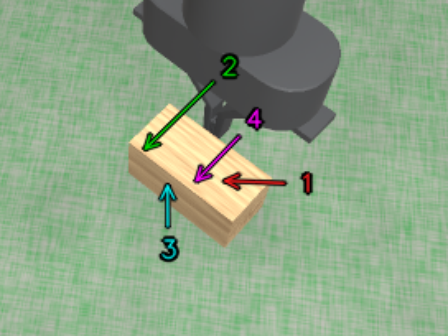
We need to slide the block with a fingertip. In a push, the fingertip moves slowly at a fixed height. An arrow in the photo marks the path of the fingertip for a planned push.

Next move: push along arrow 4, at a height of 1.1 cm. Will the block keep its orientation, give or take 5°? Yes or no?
Yes
